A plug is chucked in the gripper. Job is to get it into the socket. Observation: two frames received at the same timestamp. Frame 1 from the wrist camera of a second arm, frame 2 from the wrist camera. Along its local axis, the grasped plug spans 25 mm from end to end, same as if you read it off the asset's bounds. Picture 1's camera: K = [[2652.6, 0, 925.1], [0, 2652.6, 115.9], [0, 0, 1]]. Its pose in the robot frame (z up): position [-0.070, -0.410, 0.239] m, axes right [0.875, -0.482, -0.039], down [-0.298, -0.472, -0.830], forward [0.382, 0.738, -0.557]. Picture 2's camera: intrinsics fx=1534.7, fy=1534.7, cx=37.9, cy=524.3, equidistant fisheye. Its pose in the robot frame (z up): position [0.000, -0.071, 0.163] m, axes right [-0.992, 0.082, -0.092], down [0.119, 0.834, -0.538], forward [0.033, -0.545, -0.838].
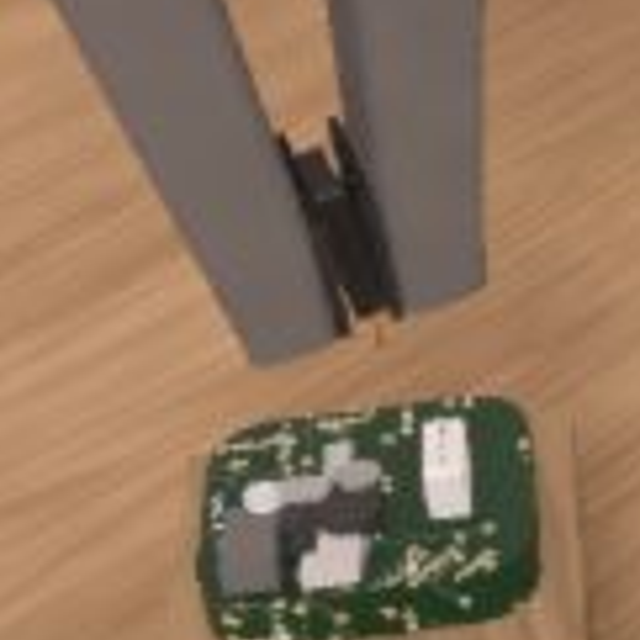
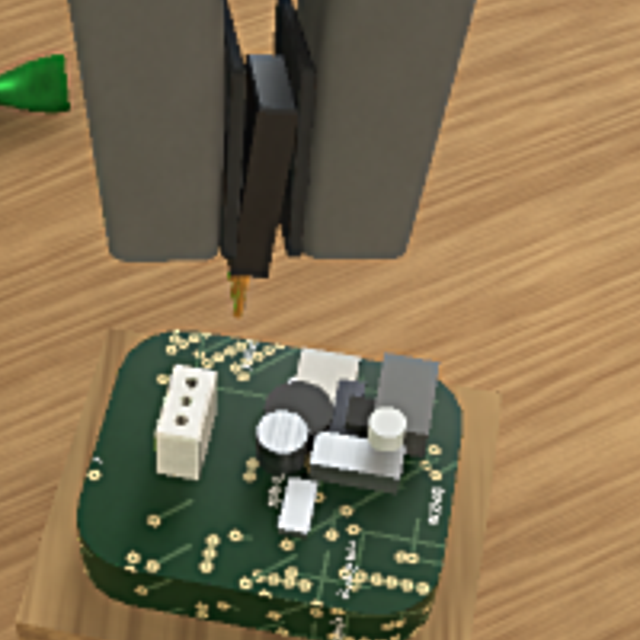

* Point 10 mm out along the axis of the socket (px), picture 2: (184, 341)
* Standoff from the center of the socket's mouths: 18 mm
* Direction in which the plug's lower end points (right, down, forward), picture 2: [-0.04, 0.62, 0.78]
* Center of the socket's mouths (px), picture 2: (186, 401)
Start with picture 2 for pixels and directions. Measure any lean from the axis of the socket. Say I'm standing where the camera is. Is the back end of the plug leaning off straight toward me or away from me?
Away
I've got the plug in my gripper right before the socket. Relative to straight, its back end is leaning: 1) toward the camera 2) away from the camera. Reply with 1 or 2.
2
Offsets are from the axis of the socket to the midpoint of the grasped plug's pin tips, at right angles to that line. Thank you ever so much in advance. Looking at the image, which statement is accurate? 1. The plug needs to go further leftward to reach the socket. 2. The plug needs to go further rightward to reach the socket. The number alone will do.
1
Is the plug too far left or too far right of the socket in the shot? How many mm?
Right, 5 mm
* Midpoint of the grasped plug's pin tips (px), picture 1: (375, 330)
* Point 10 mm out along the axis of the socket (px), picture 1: (430, 379)
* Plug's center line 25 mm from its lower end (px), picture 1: (316, 174)
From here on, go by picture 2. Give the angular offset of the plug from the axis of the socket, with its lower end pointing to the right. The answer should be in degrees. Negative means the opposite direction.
-7
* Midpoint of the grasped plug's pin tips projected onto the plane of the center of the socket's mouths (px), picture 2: (233, 409)
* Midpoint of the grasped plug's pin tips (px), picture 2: (234, 296)
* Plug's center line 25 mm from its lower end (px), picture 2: (271, 83)
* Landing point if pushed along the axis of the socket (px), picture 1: (399, 450)
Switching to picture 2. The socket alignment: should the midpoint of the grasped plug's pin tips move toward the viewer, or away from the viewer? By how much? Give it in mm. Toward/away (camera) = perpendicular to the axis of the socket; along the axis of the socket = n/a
Away, 1 mm
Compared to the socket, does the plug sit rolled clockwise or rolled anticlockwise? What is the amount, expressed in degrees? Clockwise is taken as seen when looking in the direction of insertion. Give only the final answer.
Anticlockwise, 17 degrees
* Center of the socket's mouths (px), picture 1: (442, 444)
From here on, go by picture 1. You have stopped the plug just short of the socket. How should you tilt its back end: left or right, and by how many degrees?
Right, 7°
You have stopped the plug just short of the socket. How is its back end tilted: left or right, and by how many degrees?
Left, 7°
